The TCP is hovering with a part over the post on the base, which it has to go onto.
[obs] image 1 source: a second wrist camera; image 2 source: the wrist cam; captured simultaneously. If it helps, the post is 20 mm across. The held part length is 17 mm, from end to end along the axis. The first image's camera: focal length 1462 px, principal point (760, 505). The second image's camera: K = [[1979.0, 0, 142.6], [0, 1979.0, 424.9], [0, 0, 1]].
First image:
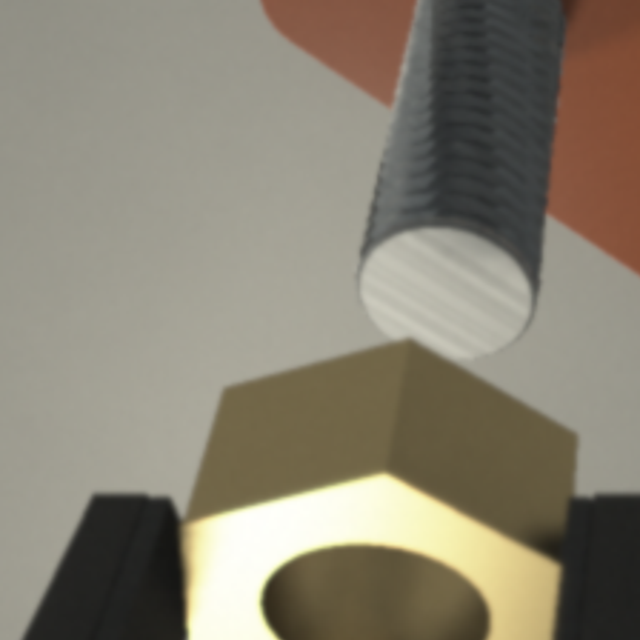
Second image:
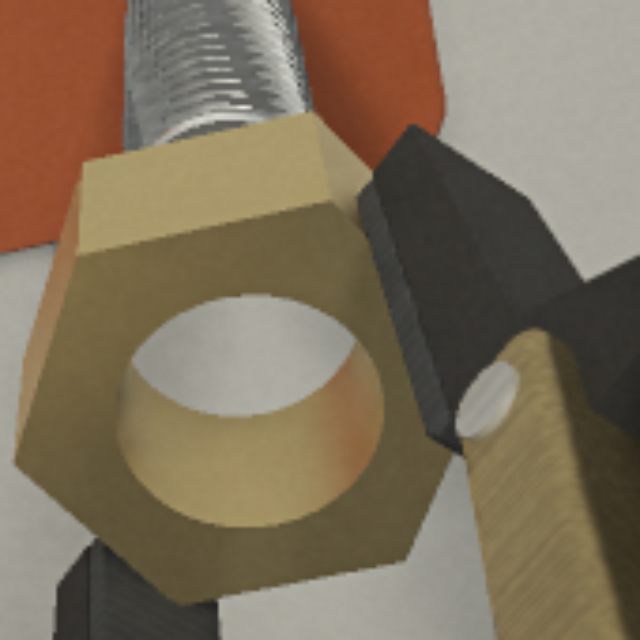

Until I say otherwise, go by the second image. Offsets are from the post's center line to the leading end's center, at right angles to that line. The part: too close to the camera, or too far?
Too close

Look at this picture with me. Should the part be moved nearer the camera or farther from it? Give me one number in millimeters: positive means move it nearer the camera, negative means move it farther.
-2 mm

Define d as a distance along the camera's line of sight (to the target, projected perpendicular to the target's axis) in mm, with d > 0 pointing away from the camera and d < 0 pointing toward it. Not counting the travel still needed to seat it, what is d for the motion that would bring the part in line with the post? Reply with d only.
2
